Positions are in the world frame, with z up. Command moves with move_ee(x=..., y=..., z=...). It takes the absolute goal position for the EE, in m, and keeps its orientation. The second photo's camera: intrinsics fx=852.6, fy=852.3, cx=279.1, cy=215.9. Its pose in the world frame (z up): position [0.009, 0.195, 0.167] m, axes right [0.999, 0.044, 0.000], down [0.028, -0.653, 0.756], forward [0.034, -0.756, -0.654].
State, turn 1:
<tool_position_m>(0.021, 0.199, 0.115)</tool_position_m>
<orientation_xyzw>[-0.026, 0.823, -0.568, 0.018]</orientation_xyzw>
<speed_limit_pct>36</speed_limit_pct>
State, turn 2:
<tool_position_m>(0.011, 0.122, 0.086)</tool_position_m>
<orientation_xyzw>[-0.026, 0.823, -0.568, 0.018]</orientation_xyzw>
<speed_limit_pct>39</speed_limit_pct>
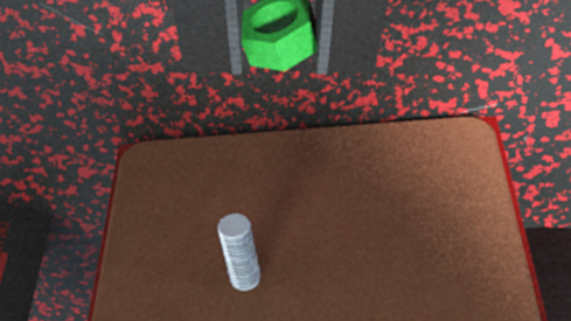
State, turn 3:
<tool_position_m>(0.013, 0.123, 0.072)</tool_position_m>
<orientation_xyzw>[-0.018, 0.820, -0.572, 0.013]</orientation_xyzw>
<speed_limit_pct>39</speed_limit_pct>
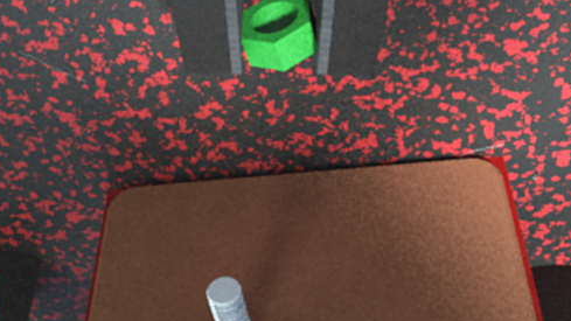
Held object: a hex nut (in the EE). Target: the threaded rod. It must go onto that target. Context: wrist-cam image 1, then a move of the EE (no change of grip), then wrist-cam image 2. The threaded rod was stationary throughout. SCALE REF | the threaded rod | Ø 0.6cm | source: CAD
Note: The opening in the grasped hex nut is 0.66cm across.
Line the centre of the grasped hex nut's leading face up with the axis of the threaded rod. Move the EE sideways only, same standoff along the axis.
move_ee(x=-0.002, y=0.120, z=0.083)
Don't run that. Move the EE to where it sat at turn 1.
move_ee(x=0.021, y=0.199, z=0.115)
